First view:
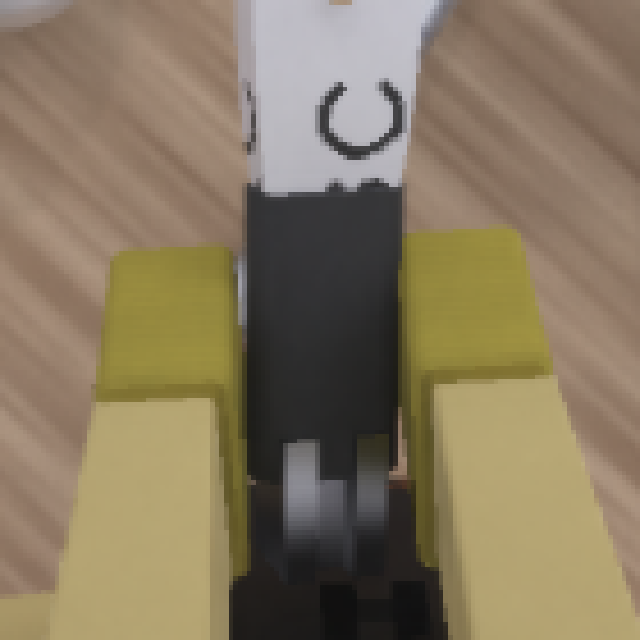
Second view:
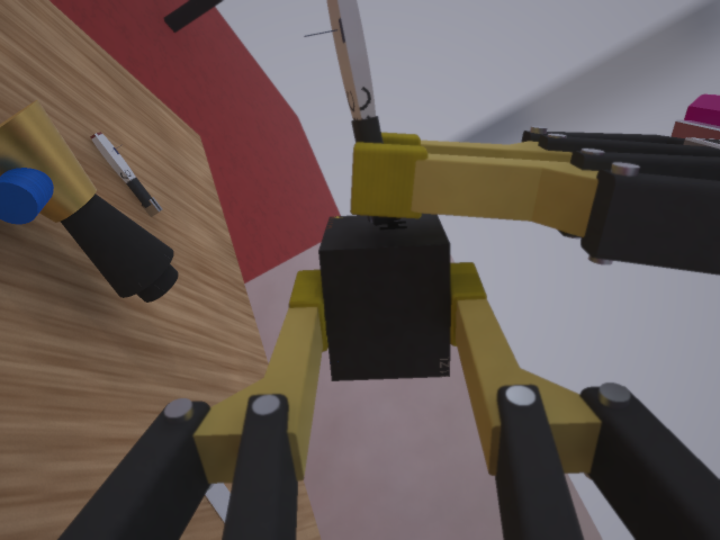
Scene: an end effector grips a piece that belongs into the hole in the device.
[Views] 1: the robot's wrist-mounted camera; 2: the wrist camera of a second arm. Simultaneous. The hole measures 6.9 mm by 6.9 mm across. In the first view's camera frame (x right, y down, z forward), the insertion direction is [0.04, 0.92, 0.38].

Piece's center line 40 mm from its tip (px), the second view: (350, 48)
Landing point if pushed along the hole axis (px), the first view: (319, 593)
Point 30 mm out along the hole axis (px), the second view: (387, 102)
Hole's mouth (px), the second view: (393, 225)
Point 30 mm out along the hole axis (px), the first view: (369, 167)
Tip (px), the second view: (384, 220)
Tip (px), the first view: (318, 561)

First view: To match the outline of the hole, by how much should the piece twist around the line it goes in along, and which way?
Clockwise, 16°.

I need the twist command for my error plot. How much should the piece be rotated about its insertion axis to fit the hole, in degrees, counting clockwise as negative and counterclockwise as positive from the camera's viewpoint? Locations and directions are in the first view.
-16°
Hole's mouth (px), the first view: (375, 609)
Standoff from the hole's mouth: 2.4 mm

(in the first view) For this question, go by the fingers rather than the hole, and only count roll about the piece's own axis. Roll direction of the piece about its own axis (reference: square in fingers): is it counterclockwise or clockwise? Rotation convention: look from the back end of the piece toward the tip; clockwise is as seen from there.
Counterclockwise

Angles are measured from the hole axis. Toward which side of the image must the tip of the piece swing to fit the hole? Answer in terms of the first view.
Right

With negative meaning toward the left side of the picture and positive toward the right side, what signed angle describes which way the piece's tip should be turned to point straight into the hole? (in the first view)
+2°
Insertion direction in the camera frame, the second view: [0.06, 0.93, 0.37]

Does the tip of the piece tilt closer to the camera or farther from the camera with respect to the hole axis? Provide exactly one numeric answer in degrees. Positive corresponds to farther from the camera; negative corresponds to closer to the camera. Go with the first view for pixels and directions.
-8

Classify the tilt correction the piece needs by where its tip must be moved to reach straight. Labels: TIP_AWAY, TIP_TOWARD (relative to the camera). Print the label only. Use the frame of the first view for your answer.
TIP_AWAY
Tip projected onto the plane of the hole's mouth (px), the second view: (384, 229)

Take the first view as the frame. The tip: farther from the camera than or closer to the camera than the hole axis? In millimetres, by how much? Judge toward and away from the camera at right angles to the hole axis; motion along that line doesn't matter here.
Farther, 2.1 mm

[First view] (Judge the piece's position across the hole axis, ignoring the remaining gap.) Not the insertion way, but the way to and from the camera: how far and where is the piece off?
2.1 mm too far from the camera

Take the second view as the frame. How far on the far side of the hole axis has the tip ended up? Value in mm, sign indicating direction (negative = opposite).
-3.5

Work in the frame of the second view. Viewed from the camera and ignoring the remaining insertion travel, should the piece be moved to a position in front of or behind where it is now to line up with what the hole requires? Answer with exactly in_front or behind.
behind
